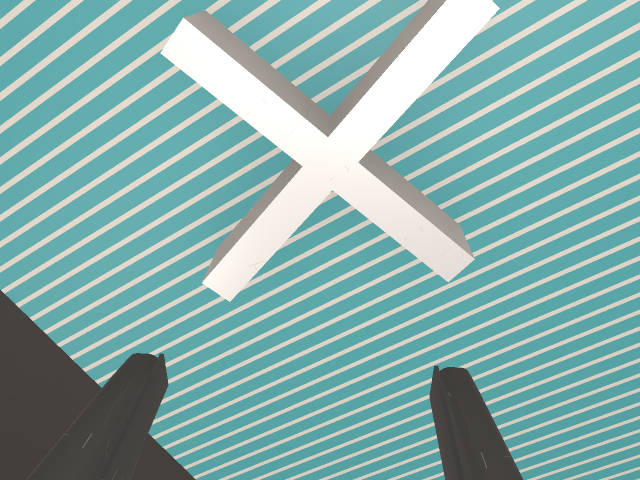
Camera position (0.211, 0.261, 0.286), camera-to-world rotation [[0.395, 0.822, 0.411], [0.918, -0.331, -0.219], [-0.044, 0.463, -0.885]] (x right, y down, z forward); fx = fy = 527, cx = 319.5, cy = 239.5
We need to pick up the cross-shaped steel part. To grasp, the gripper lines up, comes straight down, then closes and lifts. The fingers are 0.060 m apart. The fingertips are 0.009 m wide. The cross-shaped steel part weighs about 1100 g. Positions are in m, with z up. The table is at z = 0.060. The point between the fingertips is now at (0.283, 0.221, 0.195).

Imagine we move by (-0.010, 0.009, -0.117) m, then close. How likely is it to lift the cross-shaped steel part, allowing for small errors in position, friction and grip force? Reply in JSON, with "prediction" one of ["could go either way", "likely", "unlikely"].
{"prediction": "likely"}
